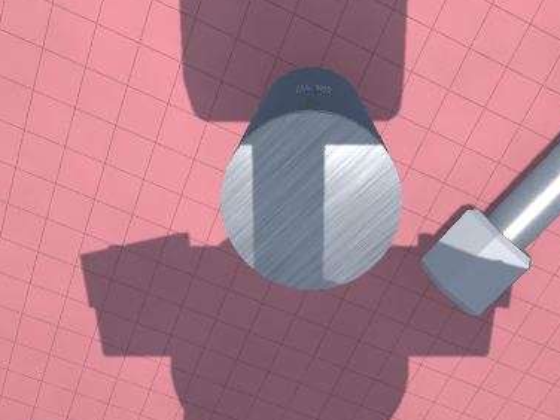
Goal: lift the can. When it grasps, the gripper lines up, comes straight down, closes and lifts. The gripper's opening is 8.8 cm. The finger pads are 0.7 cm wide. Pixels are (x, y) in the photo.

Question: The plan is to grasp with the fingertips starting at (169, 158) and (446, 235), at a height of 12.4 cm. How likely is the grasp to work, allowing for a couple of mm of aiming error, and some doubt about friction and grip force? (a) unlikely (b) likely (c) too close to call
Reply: b
